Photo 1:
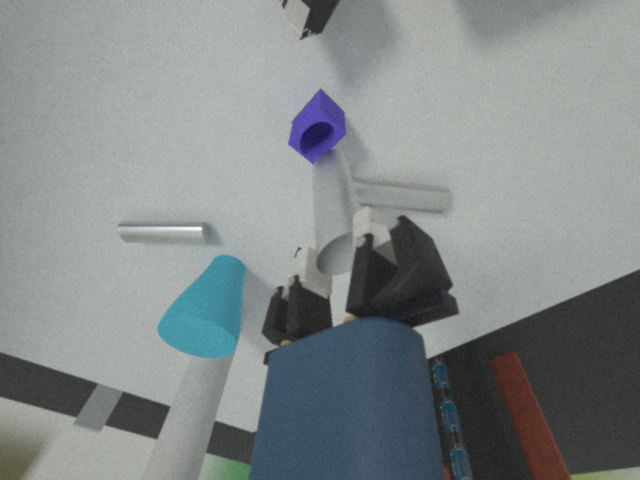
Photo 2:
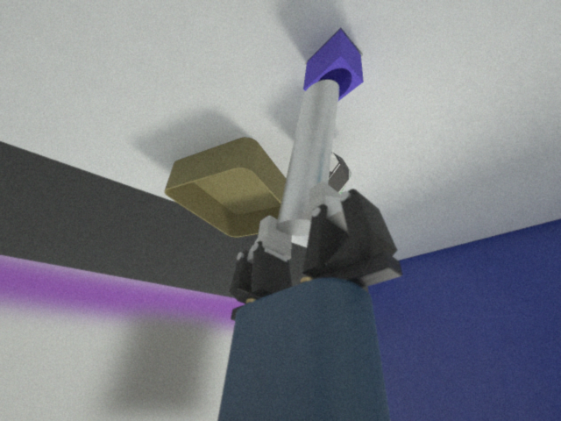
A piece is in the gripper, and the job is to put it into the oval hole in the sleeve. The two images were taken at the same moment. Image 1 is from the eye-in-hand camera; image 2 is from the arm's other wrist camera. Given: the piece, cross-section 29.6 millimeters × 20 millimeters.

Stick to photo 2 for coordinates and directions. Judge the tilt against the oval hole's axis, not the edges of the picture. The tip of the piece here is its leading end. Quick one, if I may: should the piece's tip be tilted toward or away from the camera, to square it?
Away
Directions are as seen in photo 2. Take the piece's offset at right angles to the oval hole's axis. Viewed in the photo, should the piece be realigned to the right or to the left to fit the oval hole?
Right
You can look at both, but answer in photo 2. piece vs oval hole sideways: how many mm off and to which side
8.6 mm, left
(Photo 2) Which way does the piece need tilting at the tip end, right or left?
Left
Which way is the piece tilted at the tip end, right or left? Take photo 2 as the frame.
Right
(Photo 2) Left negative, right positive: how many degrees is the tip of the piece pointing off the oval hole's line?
4°
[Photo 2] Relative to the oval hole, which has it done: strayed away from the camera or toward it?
toward
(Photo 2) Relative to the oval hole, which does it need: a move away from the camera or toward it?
away
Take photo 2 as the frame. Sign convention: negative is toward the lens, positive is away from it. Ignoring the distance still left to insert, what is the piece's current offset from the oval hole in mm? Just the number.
-8.8
